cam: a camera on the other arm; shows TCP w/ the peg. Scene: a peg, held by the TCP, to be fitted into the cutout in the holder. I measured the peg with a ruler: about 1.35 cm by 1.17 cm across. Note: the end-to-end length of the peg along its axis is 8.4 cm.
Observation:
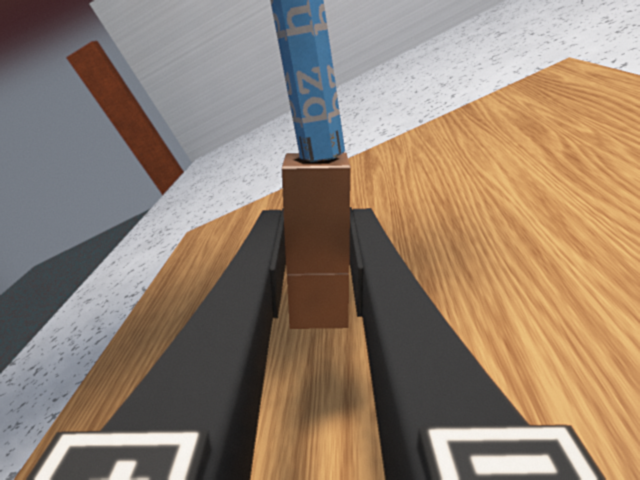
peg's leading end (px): [322, 156]
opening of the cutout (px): [316, 159]
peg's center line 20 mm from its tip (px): [310, 84]
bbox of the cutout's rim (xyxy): [293, 154, 338, 164]
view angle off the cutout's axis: 76 degrees
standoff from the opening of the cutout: 1.1 mm
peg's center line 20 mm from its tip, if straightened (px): [321, 83]
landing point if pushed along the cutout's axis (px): [322, 159]

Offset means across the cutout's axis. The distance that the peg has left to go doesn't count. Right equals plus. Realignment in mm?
-2.0 mm

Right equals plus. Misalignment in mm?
2.0 mm

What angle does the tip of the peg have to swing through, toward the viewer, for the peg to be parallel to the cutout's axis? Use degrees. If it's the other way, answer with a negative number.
0

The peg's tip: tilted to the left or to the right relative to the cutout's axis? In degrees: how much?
right, 9 degrees

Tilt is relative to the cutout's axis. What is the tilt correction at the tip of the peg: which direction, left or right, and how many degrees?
Left, 9°

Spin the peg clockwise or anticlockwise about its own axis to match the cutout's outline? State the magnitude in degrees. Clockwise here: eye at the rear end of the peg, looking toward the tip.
anticlockwise, 3 degrees
